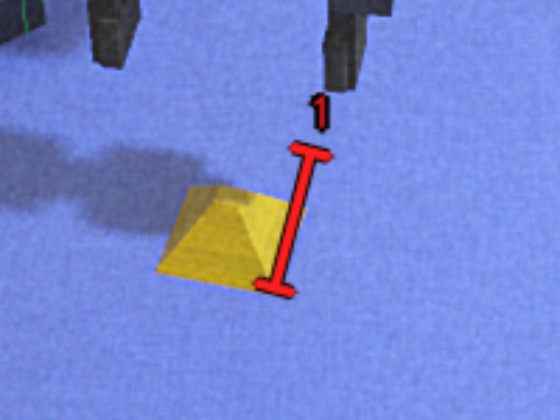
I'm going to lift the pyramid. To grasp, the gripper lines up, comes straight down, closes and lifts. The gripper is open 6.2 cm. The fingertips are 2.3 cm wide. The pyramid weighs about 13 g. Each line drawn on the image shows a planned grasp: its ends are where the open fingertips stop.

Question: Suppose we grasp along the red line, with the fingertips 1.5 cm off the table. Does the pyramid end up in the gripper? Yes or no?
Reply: No
